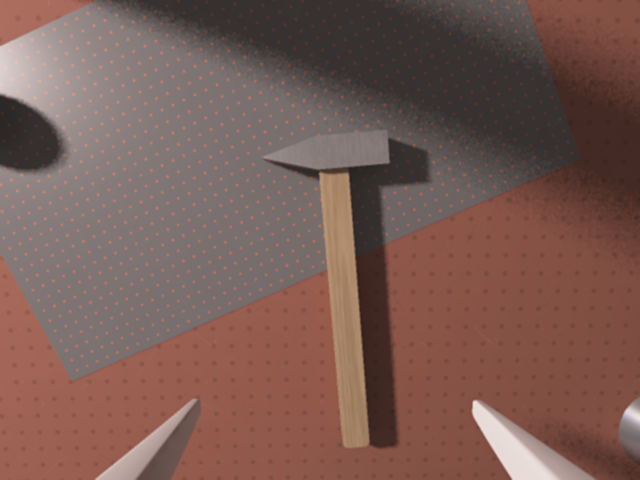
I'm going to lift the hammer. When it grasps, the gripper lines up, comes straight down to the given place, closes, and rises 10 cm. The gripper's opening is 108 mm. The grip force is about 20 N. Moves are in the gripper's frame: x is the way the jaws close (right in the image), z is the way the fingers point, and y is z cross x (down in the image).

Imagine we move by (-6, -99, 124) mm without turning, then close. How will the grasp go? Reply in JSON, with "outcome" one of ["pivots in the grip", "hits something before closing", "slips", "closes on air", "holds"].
{"outcome": "holds"}

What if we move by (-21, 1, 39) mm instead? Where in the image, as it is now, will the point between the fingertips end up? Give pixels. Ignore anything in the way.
(290, 363)

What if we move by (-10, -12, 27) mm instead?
(313, 348)

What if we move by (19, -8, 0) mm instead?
(385, 386)

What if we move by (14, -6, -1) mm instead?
(373, 395)
